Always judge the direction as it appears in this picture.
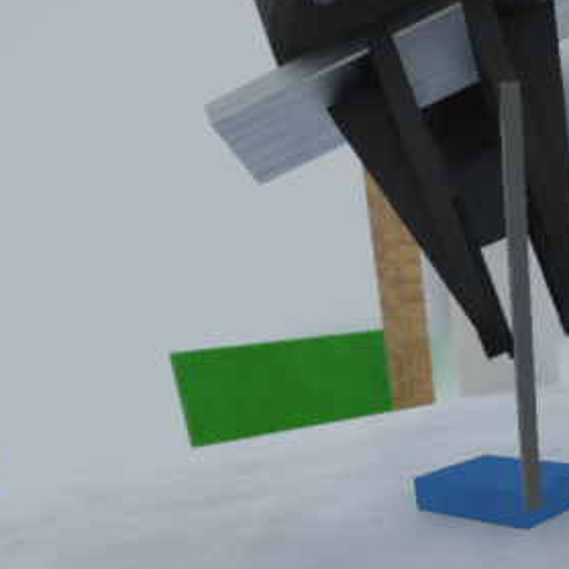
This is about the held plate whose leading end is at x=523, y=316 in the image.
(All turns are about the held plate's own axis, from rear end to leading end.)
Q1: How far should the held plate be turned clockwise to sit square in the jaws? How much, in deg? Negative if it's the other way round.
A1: -17
